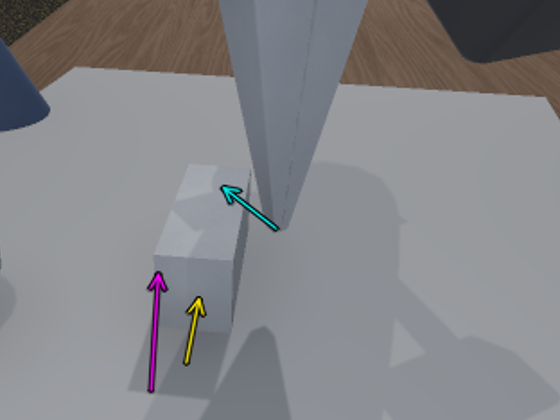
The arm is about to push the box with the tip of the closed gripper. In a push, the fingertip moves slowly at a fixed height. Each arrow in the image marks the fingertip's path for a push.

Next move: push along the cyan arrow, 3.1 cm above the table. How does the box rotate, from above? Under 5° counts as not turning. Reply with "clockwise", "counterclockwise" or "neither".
counterclockwise
